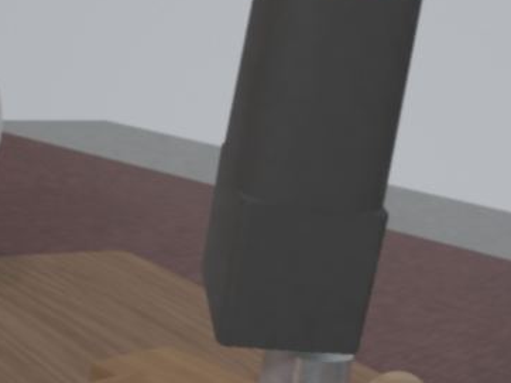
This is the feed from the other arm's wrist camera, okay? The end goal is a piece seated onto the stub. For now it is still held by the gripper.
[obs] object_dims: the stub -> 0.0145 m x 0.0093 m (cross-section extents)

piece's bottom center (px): [275, 309]
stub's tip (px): [308, 343]
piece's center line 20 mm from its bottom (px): [300, 176]
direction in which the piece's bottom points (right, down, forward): [-0.20, 0.93, 0.31]
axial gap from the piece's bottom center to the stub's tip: 3.9 mm
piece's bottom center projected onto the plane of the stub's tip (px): [271, 335]
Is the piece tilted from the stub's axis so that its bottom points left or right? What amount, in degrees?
left, 3°
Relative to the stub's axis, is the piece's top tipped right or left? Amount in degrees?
right, 3°
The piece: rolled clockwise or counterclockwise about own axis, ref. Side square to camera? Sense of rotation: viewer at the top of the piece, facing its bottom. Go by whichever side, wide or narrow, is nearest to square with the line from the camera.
counterclockwise
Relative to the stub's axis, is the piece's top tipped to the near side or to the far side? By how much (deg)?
near side, 9°
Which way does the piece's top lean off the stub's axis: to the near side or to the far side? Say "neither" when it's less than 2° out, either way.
near side
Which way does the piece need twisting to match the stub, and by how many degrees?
Counterclockwise, 14°
